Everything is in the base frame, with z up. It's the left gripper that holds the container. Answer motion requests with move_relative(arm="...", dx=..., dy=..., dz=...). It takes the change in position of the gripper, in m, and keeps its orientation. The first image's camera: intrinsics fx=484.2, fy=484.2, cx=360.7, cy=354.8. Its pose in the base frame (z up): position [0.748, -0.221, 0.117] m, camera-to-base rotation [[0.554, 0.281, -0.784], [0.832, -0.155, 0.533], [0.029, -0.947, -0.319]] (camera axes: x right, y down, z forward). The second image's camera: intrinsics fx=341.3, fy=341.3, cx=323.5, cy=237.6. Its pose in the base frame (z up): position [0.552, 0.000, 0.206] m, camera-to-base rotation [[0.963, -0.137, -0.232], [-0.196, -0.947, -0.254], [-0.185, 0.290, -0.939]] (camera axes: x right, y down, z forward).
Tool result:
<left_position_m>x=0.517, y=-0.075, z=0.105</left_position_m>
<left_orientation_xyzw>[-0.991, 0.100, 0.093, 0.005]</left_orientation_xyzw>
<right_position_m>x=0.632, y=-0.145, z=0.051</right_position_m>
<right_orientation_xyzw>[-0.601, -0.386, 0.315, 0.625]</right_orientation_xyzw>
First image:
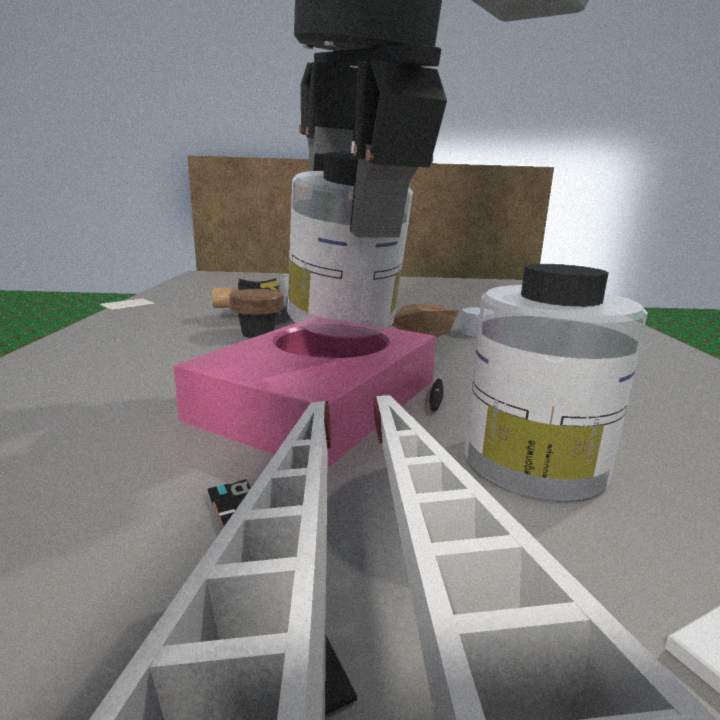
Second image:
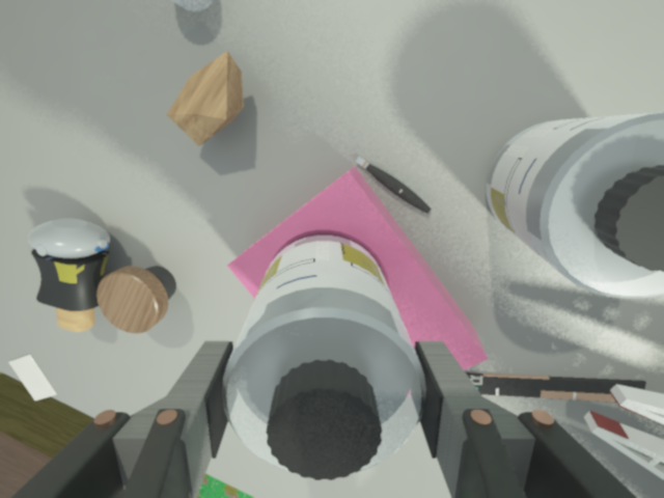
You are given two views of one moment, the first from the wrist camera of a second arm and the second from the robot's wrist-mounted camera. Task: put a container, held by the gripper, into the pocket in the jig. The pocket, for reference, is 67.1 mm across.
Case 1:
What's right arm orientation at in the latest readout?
[-0.601, -0.386, 0.315, 0.625]
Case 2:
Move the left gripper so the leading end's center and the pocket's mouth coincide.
move_relative(arm="left", dx=-0.002, dy=-0.005, dz=-0.015)
